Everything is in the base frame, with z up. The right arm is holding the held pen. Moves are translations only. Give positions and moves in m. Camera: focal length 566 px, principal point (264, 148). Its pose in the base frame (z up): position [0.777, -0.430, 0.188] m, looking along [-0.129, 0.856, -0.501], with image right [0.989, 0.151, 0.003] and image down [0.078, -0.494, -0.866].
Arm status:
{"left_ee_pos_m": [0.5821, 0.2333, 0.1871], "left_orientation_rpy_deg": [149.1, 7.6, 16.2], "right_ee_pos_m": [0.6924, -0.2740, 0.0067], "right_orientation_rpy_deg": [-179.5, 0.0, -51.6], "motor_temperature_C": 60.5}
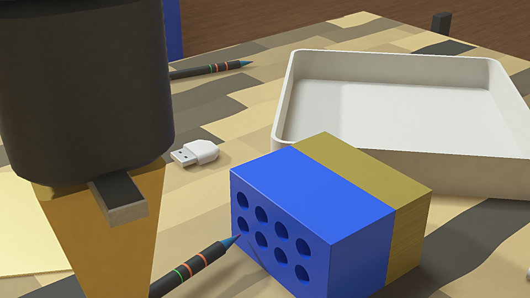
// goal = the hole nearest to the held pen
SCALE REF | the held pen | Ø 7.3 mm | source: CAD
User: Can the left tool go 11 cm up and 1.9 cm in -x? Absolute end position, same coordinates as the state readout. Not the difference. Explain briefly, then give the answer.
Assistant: Now at [0.5821, 0.2333, 0.1871]
Move by [-0.0190, 0.0000, 0.1100]
x: 0.5821 - 0.0190 = 0.5631
y: 0.2333 + 0.0000 = 0.2333
z: 0.1871 + 0.1100 = 0.2971
Answer: [0.5631, 0.2333, 0.2971]

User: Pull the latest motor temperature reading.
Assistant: 60.5 C

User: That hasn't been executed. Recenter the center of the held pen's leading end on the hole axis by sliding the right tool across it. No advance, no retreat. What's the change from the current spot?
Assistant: [0.0000, 0.0000, 0.0046]
